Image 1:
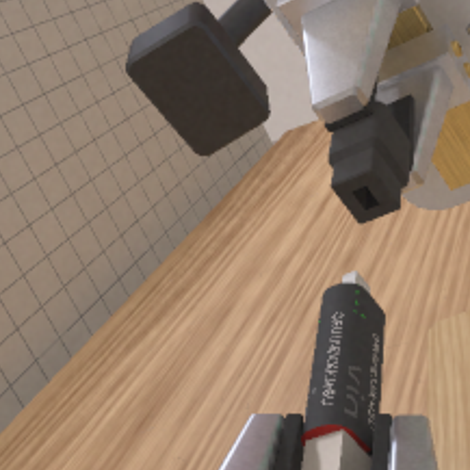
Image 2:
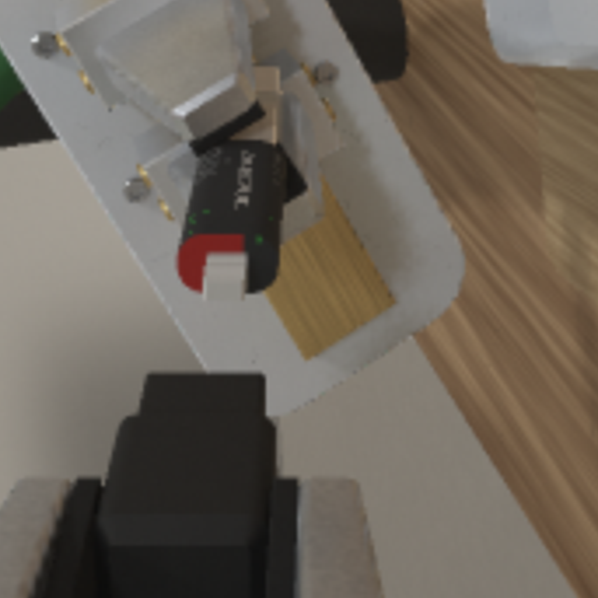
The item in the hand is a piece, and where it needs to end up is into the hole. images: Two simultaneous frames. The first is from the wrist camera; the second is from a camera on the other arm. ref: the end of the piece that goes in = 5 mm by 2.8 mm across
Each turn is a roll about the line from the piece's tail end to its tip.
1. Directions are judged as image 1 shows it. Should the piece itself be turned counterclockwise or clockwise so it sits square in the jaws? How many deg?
Clockwise, 28 degrees

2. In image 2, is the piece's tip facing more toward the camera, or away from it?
Toward
